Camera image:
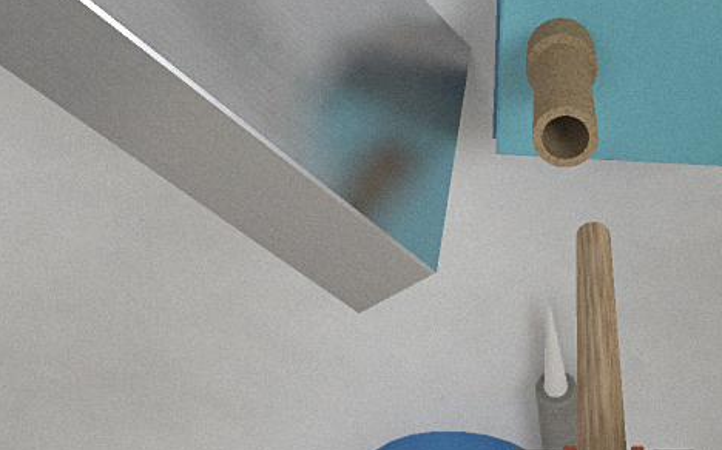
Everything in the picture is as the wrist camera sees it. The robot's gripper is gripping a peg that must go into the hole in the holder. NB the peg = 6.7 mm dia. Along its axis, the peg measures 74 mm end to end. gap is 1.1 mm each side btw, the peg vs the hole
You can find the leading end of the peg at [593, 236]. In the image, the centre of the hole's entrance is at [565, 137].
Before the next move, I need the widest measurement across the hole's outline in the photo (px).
48
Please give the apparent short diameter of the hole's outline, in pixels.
43
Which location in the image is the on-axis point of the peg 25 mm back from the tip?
[596, 316]
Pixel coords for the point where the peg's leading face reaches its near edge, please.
[592, 221]
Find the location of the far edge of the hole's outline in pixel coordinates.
[567, 159]
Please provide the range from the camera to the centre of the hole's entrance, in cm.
14.6 cm
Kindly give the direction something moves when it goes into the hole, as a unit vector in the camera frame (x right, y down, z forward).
[0.01, -0.46, 0.89]
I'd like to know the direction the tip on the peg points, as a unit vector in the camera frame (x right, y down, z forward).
[0.04, -0.47, 0.88]
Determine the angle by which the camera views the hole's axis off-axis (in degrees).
24
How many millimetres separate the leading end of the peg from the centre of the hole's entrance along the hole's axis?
0.3 mm
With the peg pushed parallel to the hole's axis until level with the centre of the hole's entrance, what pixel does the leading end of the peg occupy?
[593, 235]
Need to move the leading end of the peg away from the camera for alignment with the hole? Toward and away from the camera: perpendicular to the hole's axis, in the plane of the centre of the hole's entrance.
no
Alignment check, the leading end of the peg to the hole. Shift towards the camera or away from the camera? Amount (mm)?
21.4 mm towards
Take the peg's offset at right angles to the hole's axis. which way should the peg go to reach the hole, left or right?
left
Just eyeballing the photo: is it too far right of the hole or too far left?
It's too far right.
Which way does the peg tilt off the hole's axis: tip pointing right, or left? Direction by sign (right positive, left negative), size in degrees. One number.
2
